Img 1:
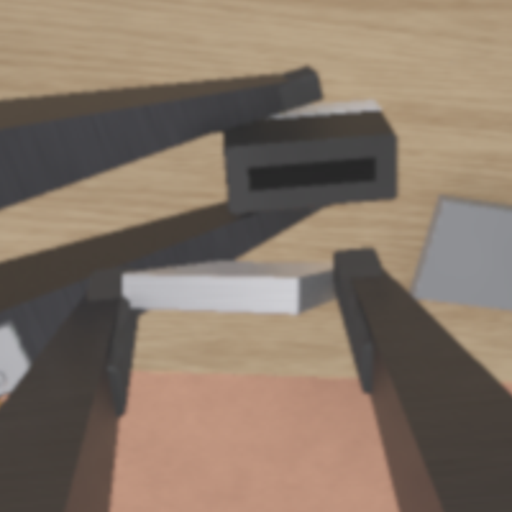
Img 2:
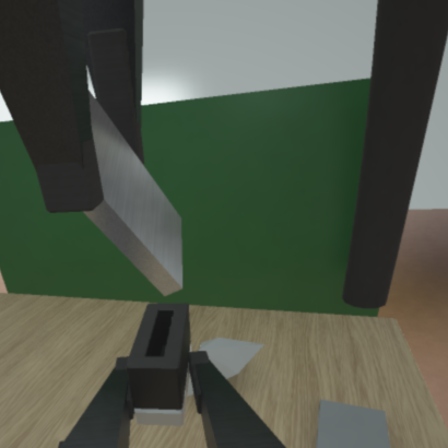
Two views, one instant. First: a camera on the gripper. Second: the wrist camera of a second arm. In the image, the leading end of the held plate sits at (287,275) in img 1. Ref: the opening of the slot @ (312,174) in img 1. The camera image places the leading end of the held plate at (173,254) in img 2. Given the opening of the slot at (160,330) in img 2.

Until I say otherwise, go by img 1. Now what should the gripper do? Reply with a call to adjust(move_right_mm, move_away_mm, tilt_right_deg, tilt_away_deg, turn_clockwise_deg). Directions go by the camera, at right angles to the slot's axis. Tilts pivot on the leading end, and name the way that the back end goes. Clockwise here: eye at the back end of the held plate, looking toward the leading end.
adjust(10.1, -6.3, 15, 30, 0)
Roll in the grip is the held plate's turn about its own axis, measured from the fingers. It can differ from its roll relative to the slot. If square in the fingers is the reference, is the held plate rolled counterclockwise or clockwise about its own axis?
clockwise
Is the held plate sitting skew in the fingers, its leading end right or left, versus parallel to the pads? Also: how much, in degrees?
20 degrees right
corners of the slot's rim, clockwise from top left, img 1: (248,168), (374,157), (375,181), (250,191)
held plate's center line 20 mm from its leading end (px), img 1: (254,282)
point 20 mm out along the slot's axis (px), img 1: (323,212)
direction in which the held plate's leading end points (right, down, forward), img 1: [0.32, 0.02, 0.95]
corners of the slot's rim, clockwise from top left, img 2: (158,309), (173,309), (163,356), (145,356)
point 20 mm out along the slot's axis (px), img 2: (154,277)
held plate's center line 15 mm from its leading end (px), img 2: (141,215)
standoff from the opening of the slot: 31 mm
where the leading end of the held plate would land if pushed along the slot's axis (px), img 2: (181,345)
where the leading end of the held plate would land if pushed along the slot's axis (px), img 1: (275,209)
